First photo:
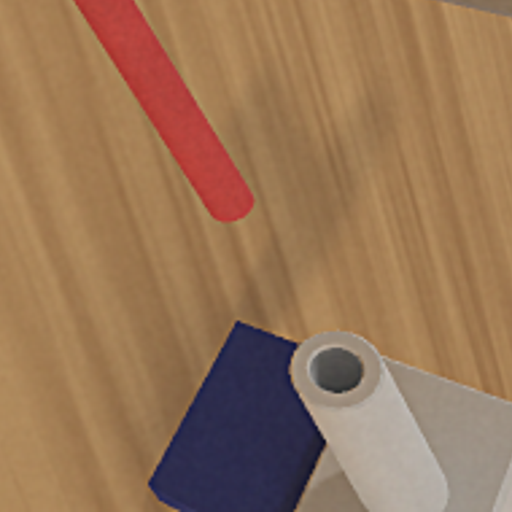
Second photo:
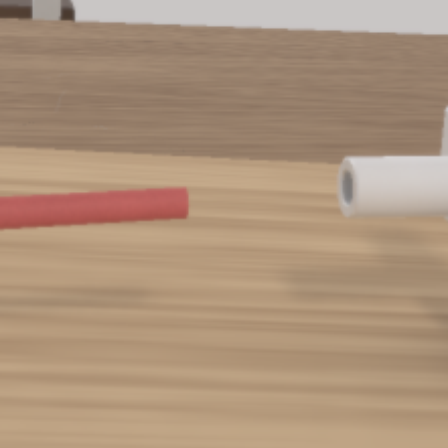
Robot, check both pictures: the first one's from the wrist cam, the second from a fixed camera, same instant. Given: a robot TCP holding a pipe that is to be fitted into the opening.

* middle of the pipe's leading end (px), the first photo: x=230, y=203
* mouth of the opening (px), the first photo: x=335, y=368
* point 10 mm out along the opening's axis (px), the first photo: x=310, y=323
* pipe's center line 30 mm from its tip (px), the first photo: x=129, y=41
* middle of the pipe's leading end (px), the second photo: x=185, y=202
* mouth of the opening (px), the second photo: x=346, y=187
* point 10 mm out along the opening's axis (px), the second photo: x=299, y=188
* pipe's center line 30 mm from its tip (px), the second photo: x=29, y=211
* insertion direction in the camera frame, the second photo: [0.95, 0.02, 0.33]
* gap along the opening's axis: 33.1 mm
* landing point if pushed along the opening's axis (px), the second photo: x=344, y=199
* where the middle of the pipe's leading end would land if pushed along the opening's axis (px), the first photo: x=318, y=357
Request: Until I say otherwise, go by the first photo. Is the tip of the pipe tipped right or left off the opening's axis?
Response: right
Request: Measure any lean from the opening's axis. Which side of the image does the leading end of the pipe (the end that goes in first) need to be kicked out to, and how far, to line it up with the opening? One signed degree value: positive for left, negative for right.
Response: 2°
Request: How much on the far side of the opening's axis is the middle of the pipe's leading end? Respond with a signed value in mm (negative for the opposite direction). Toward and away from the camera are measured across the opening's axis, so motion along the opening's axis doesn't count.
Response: 2.4
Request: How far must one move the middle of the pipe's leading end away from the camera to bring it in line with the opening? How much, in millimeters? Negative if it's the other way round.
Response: -2.4
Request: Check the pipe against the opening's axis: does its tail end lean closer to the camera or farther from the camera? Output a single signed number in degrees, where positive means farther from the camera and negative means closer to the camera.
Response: 1
